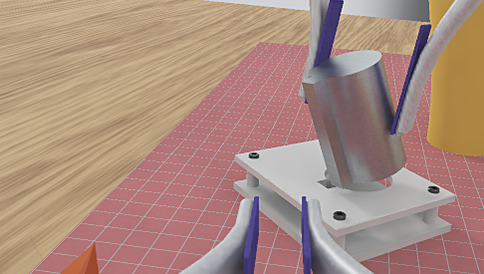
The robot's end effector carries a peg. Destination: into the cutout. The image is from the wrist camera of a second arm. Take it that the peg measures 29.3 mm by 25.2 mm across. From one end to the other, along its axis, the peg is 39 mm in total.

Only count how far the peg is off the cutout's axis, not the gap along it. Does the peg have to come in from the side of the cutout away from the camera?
No

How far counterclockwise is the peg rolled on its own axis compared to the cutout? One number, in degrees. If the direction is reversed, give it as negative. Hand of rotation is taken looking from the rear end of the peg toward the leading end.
1

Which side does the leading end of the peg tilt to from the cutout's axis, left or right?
Right
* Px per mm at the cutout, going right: 2.7
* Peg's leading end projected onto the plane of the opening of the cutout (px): (369, 183)
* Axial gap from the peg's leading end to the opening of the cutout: 7 mm
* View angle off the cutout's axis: 66 deg
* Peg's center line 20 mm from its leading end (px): (358, 114)
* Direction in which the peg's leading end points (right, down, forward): [0.27, 0.91, 0.30]
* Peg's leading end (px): (371, 164)
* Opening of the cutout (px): (358, 176)
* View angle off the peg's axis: 63 deg
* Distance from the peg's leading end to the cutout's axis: 7 mm
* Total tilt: 19 deg
